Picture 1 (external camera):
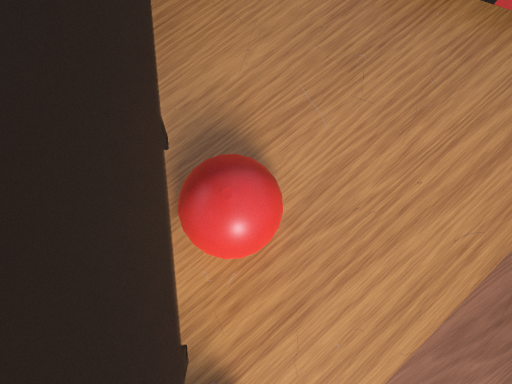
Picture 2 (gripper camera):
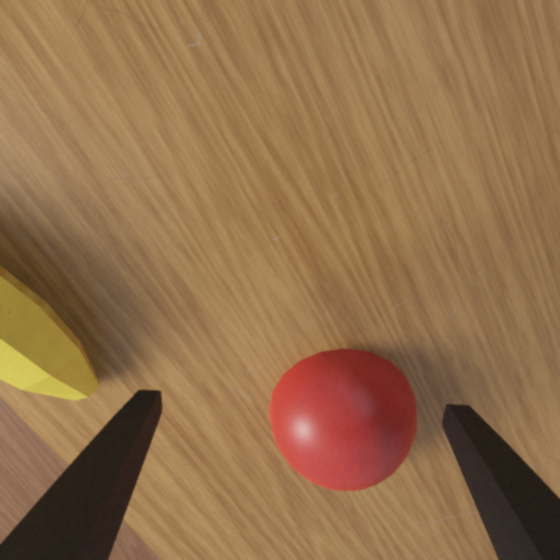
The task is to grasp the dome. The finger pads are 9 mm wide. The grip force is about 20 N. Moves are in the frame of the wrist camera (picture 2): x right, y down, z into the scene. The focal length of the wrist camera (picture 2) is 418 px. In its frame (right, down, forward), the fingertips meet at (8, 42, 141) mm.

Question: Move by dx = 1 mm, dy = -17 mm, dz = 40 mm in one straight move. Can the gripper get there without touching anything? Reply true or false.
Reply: false
